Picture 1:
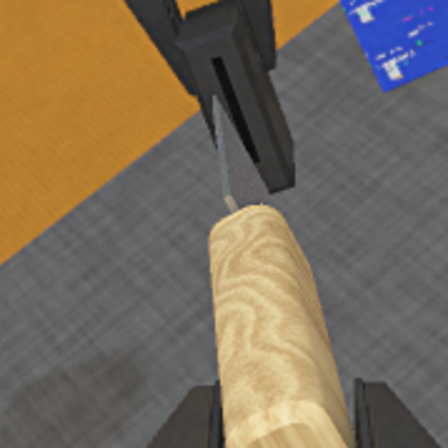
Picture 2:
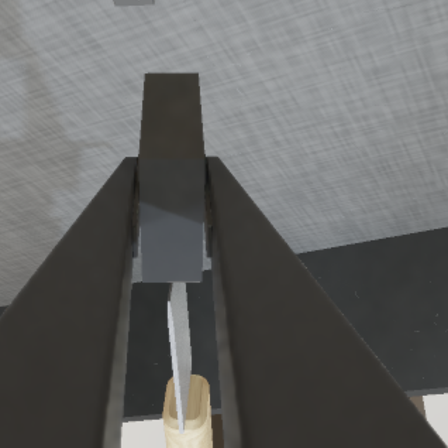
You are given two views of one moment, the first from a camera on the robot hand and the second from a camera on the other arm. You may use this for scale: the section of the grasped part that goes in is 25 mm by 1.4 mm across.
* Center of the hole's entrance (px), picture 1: (236, 111)
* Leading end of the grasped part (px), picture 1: (241, 144)
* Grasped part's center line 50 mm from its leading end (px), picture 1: (257, 237)
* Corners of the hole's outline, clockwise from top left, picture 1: (210, 59), (221, 55), (260, 162), (250, 165)
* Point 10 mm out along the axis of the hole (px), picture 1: (234, 124)
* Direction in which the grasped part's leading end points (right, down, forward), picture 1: [-0.08, -0.42, 0.91]
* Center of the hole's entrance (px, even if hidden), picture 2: (173, 236)
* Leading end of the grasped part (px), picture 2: (174, 266)
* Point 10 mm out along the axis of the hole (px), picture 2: (173, 265)
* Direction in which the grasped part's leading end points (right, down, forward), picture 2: [-0.07, -0.84, -0.53]
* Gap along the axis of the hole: 14 mm
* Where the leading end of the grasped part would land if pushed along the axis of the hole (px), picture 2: (174, 227)
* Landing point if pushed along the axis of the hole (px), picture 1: (242, 126)
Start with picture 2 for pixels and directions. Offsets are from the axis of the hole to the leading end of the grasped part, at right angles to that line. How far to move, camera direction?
4 mm toward the camera.
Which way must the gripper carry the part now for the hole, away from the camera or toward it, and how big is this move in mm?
Toward the camera, 4 mm.
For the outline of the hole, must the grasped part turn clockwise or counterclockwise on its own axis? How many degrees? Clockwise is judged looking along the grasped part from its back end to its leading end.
Clockwise, 7°
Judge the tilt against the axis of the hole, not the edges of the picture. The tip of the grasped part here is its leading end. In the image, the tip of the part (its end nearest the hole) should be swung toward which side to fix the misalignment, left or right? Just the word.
right
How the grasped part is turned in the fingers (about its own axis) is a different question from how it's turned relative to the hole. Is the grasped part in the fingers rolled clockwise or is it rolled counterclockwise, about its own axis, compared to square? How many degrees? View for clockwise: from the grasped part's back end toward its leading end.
Counterclockwise, 25°
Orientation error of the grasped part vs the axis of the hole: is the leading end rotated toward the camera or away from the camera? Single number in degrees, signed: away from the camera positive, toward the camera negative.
-3
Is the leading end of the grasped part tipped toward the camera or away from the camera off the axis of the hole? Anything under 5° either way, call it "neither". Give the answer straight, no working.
neither
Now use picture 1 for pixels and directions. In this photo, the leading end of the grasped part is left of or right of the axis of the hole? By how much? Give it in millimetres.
Right, 2 mm
